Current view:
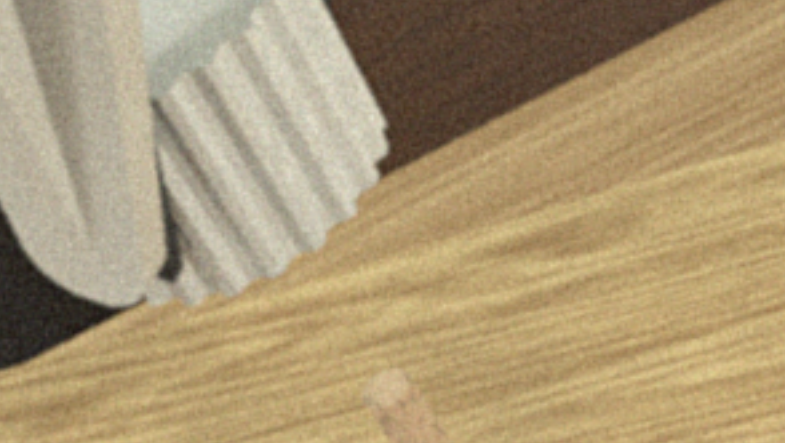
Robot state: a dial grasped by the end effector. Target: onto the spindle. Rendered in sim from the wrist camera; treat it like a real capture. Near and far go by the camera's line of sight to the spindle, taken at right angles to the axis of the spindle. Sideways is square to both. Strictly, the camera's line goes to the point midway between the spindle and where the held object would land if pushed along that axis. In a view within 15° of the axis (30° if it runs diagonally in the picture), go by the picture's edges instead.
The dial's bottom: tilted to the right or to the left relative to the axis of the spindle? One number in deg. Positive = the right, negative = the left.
-2

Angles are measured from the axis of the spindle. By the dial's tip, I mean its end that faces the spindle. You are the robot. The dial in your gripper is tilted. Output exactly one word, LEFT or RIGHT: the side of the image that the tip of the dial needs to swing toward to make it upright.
RIGHT

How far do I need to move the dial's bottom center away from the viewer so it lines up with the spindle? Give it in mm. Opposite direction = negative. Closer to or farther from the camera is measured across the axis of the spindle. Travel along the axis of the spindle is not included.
-1

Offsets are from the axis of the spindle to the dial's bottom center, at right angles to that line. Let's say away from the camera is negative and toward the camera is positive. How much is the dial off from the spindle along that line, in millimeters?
-1 mm

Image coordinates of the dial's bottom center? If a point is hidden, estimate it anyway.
(245, 194)

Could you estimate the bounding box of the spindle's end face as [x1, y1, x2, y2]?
[360, 366, 407, 406]

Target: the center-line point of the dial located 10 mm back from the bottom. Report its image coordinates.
(191, 108)

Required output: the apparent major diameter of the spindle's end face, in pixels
53

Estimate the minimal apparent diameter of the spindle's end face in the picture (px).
33

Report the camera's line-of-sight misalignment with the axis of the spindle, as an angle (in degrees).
51

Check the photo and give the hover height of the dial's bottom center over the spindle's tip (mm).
28

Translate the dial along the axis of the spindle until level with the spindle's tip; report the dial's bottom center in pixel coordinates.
(375, 385)

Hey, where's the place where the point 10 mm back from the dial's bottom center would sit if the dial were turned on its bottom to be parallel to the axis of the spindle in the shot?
(189, 111)

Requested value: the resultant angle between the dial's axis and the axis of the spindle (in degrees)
2
